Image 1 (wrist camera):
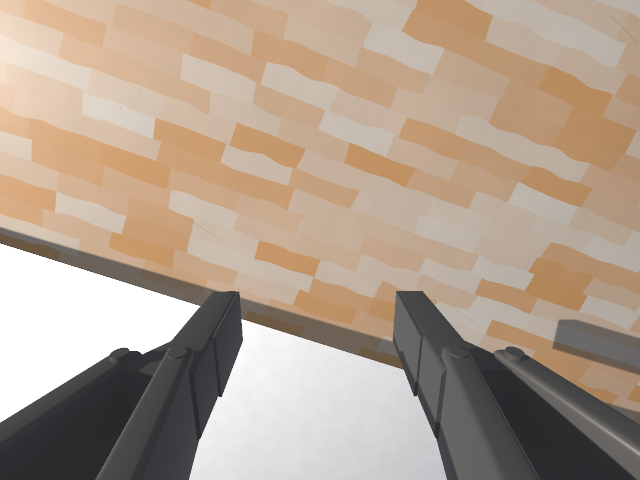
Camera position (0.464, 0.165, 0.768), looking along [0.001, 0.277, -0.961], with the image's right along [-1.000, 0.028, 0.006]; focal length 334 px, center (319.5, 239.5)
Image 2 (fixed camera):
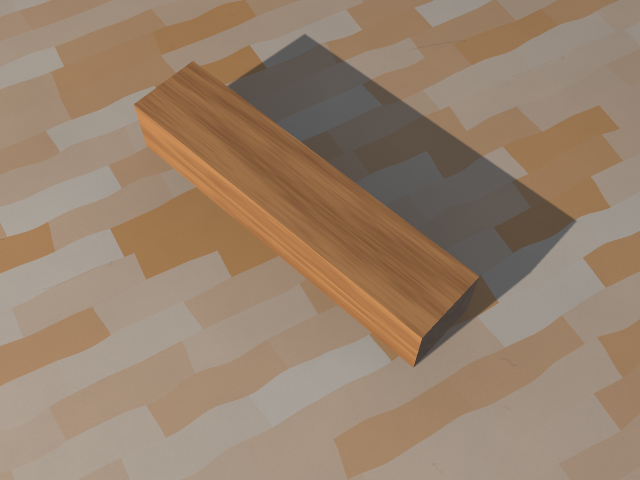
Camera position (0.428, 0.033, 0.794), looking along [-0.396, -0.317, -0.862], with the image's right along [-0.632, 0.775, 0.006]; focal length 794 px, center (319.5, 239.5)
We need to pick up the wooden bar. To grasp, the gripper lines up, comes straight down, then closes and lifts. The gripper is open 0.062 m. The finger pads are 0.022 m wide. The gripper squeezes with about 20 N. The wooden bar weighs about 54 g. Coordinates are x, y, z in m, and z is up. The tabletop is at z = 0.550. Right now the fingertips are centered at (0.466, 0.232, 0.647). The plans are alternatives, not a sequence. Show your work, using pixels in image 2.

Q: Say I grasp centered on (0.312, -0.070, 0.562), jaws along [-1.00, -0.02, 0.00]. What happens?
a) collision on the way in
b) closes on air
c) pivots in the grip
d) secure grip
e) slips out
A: Open fingertips: (240, 254) and (352, 138)
Their height above the table: 0.012 m
Way in: clear.
The fingers overlap it by 0.012 m from their tips.
Width at the pads: 0.029 m
Once gripped, the pads press on it head-on.
Weight: about 54 g
Center of mass: (296, 204), 0.002 m horizontally from the middle of where it's gripped
The pads can hold that.
Answer: d

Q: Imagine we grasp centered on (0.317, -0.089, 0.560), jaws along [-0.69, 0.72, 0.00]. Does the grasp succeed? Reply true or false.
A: Open fingertips: (162, 183) and (336, 173)
Their height above the table: 0.010 m
Way in: a finger hits the wooden bar at (342, 173).
Answer: false

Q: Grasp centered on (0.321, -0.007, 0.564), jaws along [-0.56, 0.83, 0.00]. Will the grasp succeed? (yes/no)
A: Open fingertips: (335, 305) and (530, 320)
Their height above the table: 0.014 m
Way in: a finger hits the wooden bar at (335, 261).
Answer: no
